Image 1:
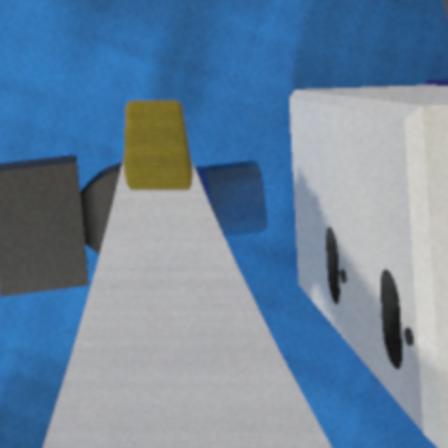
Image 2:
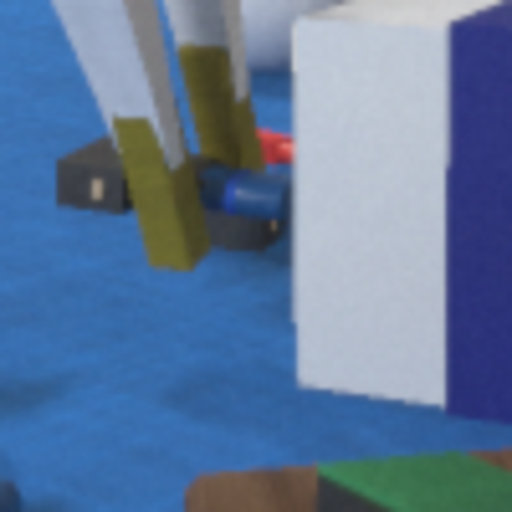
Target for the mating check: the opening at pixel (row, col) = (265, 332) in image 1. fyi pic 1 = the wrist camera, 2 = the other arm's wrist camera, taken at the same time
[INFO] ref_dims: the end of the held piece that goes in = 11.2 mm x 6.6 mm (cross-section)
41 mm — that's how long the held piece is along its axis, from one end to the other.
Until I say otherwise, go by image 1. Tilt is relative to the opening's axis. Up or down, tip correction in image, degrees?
Down 5°
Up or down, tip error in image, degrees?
Up 5°
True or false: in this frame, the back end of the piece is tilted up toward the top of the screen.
False
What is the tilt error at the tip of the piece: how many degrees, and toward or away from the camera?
2° away from the camera
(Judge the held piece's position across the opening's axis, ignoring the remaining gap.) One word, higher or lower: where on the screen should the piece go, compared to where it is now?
lower
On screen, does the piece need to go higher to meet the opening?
No
